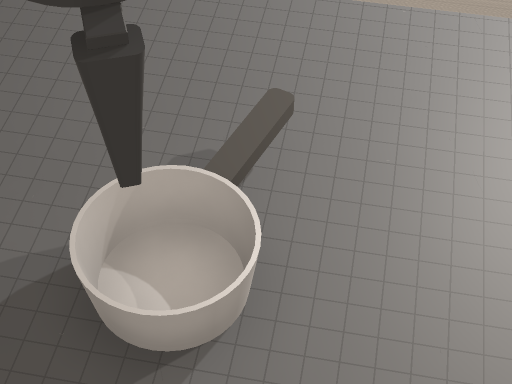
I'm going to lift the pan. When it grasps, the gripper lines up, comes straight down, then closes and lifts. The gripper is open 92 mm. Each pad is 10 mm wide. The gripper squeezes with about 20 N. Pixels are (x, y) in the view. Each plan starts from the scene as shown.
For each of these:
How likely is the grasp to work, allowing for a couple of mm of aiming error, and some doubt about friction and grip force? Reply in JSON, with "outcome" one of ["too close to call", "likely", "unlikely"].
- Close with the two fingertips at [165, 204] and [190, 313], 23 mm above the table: {"outcome": "unlikely"}
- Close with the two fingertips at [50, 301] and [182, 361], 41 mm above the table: {"outcome": "unlikely"}
